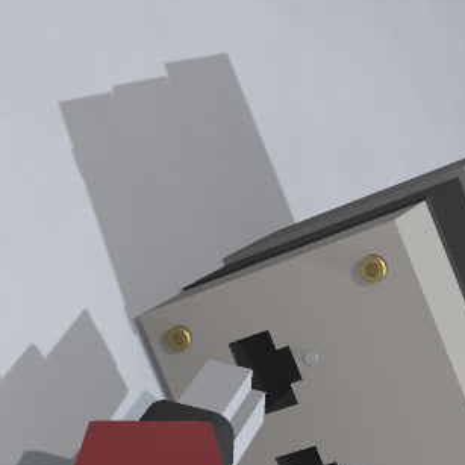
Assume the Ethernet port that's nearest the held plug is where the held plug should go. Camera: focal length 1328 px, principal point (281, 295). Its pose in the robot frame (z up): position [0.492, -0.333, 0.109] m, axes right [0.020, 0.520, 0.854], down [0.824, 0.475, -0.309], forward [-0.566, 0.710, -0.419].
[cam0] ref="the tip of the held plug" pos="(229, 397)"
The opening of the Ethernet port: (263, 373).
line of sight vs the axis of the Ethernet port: 28°
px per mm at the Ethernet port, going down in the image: 6.3
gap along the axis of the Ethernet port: 11 mm
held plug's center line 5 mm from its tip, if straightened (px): (215, 407)
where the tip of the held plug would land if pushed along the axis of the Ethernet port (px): (258, 375)
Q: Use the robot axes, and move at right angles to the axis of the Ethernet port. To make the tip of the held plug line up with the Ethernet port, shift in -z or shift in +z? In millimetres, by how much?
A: 1 mm +z
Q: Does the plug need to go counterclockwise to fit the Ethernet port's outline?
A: Yes
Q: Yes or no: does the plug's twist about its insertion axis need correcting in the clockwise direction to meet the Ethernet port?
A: No
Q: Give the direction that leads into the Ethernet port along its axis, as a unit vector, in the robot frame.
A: [-0.69, 0.72, 0.00]
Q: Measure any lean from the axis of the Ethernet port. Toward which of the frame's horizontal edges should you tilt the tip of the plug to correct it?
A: Toward the bottom edge
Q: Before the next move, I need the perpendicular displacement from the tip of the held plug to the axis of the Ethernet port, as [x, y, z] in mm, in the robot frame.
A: [0.0, 0.0, 0.8]
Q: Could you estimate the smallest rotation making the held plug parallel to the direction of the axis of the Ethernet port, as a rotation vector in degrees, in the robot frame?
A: [-2, -2, -13]
